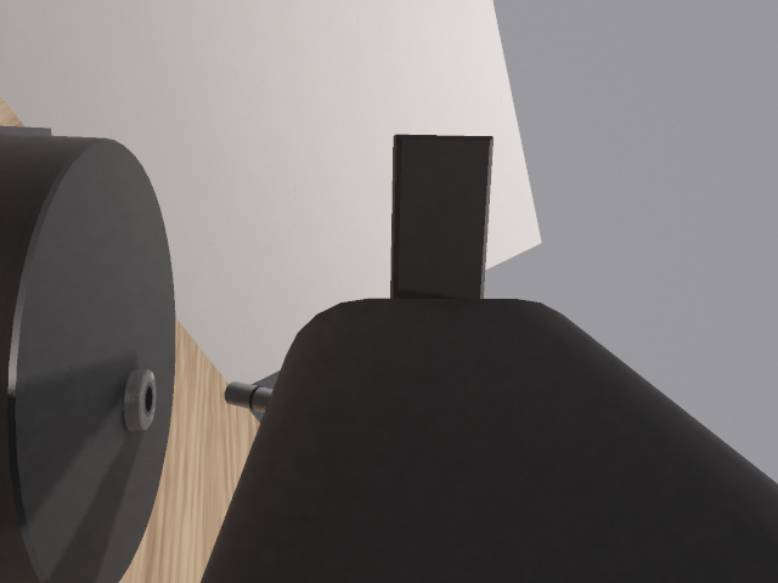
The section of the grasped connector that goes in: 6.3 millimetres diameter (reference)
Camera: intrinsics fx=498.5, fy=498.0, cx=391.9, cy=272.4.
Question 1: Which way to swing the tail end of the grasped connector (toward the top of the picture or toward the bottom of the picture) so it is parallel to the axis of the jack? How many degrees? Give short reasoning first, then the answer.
Tip at (229, 391)
10 mm back along its center line: (259, 398)
If it were straight, that would be at (266, 390)
The difference has a component of 8.3 px toward the bottom of the picture
At about 3.68 px/mm, that's 8.3 / 3.68 = 2.3 mm
Its tail end leans asin(2.3 / 10) = 13° that way, so its tip points toward the top of the picture
So: 13° up
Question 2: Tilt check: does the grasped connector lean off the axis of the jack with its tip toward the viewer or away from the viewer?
away
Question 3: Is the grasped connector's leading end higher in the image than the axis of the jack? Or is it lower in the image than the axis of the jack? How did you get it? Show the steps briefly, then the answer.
Tip at (229, 391), jack at (148, 399)
Gap along the axis ≈ 20.8 mm
Pushed straight in, it lands at (149, 396)
Its miss has a component of 3.0 px toward the top of the picture
Scale that way ≈ 3.79 px/mm
Offset = 3.0 / 3.79 = 0.8 mm
So: higher
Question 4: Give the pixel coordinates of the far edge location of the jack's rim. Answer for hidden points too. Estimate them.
(152, 399)
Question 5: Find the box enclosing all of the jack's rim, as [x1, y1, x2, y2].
[145, 386, 152, 412]
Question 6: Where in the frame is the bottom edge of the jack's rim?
(148, 412)
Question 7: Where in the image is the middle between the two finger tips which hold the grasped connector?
(392, 417)
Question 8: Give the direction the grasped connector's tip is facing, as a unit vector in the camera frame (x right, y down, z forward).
[-0.93, -0.10, 0.36]
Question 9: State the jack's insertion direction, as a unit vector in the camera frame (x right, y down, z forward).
[-0.98, 0.01, -0.20]
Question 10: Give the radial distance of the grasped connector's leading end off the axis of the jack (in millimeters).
1.1
